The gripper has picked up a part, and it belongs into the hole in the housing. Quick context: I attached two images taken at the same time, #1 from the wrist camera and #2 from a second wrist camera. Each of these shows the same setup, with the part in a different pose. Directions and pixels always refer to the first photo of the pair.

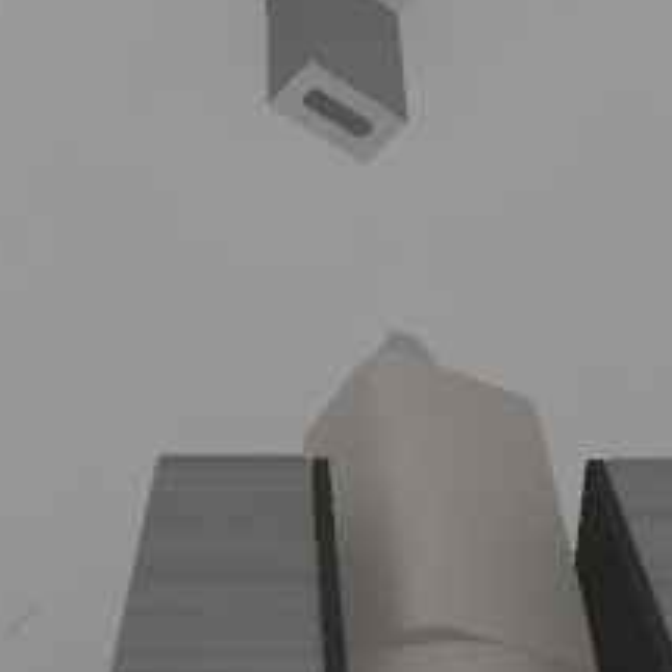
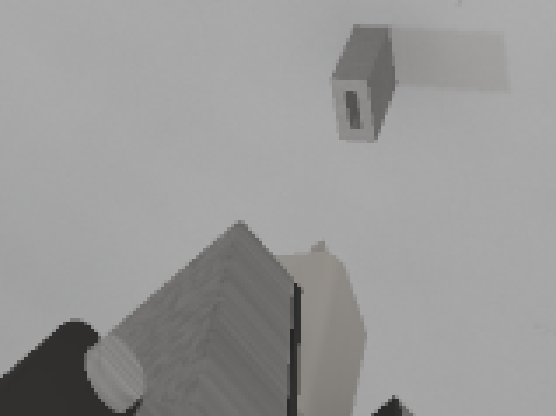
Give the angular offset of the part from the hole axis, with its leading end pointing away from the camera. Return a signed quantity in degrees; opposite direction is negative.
4

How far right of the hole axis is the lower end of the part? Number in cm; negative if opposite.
0.4
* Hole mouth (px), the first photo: [338, 114]

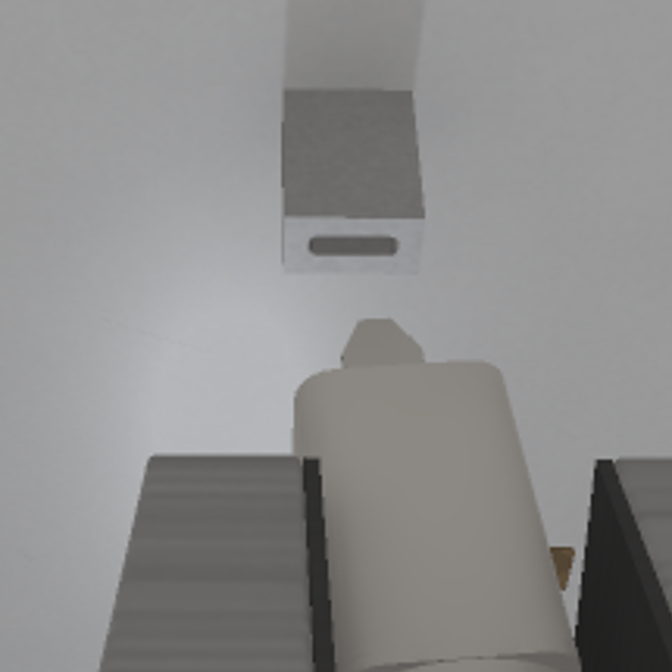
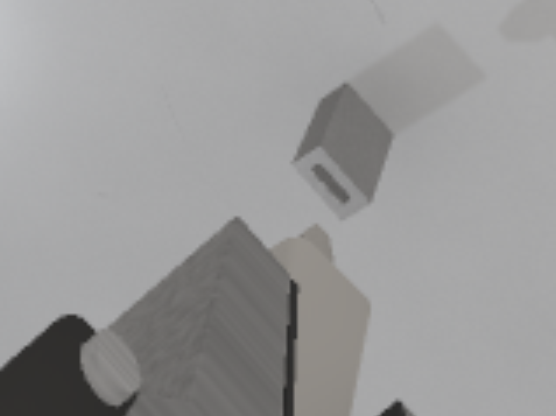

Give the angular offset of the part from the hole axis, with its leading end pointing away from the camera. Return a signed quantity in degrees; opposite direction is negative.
-1

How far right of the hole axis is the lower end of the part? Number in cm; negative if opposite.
0.1
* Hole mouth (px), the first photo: [353, 246]

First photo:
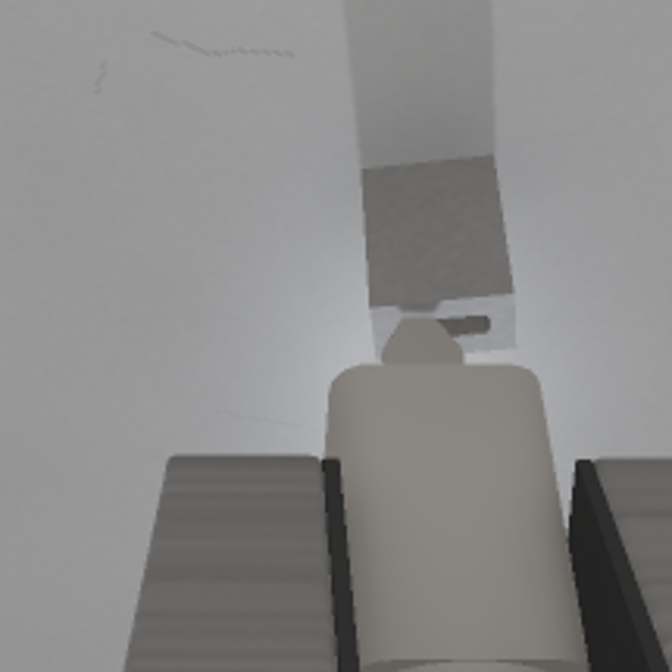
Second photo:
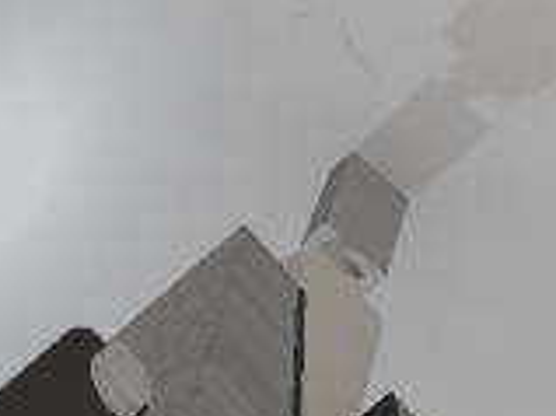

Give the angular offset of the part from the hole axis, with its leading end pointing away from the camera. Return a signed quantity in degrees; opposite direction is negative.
-1

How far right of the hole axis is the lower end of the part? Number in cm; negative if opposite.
-0.2
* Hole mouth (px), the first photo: [444, 328]

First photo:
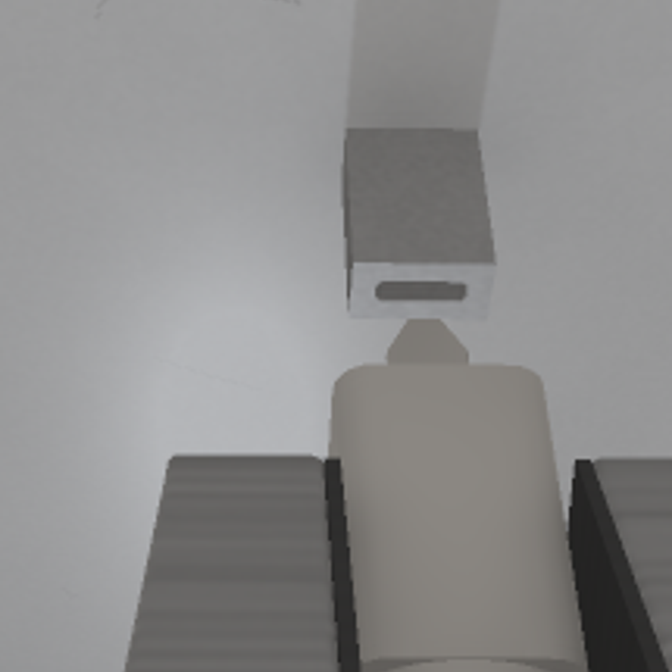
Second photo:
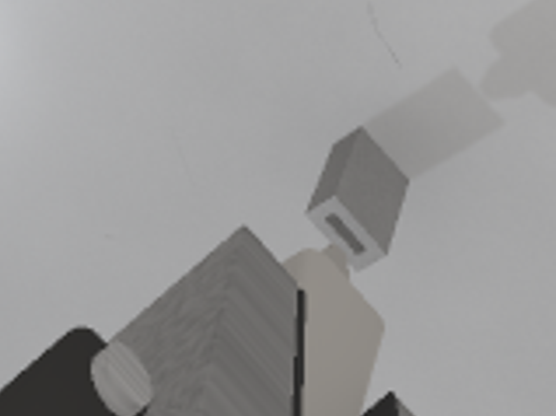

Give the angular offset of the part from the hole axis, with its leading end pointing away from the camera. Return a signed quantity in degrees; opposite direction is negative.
0

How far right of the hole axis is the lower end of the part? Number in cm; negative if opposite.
0.0
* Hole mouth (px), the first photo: [421, 291]
